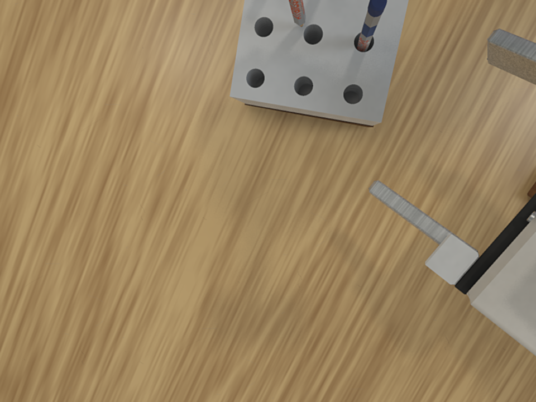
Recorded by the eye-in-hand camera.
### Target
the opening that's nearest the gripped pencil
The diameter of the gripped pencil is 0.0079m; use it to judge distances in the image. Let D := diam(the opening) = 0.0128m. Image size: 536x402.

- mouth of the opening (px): (313, 34)
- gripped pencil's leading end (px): (301, 26)
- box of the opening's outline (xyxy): [303, 24, 322, 44]
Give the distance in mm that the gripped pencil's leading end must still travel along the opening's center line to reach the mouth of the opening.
Unclear when looking along the axis: probably 0 to 27 mm. A side view would help.
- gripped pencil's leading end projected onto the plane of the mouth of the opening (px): (301, 27)
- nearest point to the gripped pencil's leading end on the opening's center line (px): (313, 33)
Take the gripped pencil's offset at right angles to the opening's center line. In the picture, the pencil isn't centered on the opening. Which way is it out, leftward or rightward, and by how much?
Leftward, 8 mm
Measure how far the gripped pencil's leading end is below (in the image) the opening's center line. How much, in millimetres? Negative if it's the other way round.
-5
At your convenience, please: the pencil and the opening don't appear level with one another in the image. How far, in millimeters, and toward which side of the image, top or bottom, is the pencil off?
Toward the top, 5 mm
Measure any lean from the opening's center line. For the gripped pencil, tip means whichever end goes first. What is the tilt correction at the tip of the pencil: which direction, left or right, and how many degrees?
Left, 1.7°
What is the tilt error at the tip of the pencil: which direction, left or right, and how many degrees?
Right, 1.7°
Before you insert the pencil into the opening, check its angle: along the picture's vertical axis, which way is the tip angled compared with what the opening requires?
Down
